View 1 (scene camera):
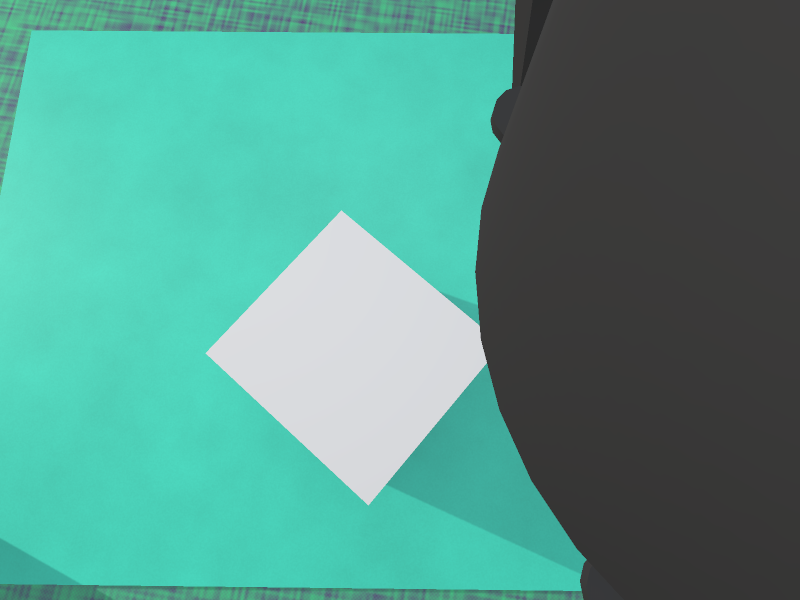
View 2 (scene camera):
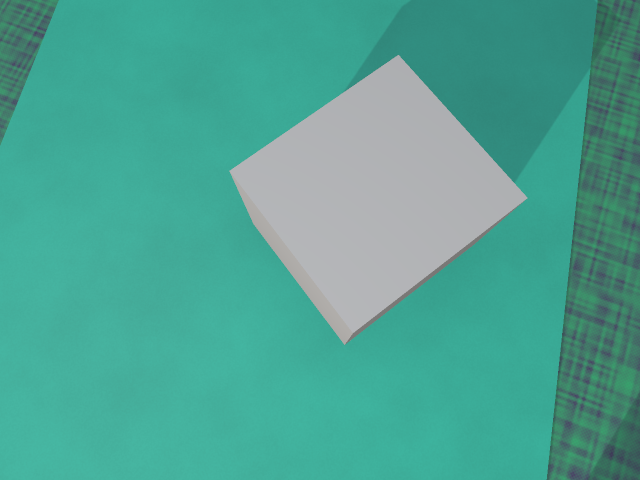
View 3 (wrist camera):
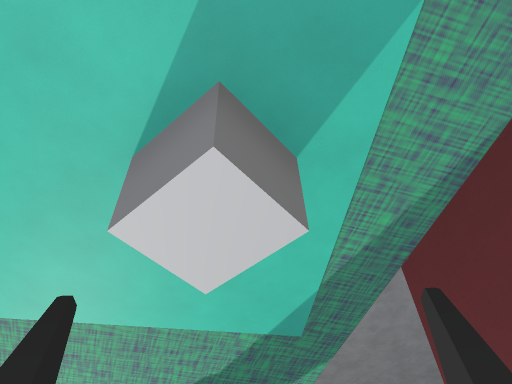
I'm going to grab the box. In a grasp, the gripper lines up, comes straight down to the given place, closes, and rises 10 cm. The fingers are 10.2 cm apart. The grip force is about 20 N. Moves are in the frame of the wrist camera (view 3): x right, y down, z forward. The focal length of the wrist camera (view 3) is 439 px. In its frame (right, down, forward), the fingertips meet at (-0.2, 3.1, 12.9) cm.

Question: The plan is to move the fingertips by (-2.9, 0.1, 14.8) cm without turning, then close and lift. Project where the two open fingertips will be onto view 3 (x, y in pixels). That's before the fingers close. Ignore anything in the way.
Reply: (125, 243) and (287, 240)

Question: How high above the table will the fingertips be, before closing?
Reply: 2.5 cm

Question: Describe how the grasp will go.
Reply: It slips out as the fingers close.

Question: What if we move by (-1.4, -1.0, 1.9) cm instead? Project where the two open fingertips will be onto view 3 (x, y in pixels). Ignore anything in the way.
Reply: (55, 257) and (359, 251)

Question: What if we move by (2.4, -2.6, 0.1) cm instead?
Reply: (159, 209) and (504, 203)
